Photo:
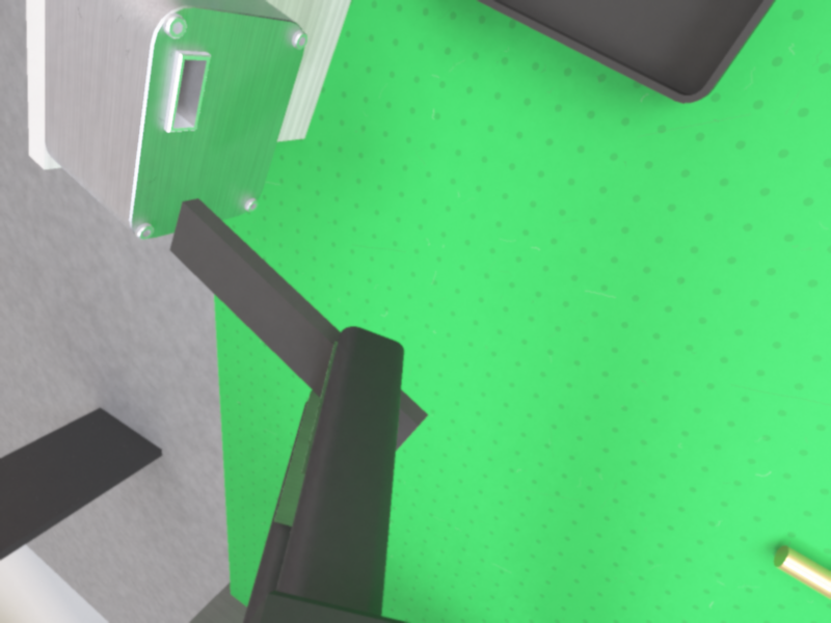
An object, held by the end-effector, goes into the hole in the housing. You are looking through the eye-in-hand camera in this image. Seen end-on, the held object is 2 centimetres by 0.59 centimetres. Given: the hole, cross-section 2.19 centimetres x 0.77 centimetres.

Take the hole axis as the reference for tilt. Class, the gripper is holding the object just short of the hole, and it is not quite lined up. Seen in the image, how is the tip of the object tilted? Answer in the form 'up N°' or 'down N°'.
up 2.2°
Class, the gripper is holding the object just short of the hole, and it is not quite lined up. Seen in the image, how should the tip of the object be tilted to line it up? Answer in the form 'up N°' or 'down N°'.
down 2.2°
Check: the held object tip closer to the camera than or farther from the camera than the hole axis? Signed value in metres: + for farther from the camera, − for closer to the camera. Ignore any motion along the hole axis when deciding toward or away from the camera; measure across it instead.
0.0116
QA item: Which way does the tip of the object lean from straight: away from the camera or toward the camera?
The tip leans 2.2° toward the camera.
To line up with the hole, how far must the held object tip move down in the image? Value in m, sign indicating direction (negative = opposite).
-0.0317
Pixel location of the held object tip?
[183, 224]
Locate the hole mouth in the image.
[189, 95]
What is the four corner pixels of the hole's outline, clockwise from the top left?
[184, 59], [206, 60], [194, 126], [173, 128]
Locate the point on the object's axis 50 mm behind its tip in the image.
[293, 330]
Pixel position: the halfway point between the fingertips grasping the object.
[352, 378]
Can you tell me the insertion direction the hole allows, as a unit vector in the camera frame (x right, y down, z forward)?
[-0.76, -0.63, 0.19]
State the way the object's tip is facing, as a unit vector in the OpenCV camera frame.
[-0.73, -0.66, 0.16]
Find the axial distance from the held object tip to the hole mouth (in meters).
0.0197 m
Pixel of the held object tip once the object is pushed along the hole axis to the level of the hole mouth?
[142, 188]
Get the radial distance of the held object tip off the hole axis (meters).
0.0338 m
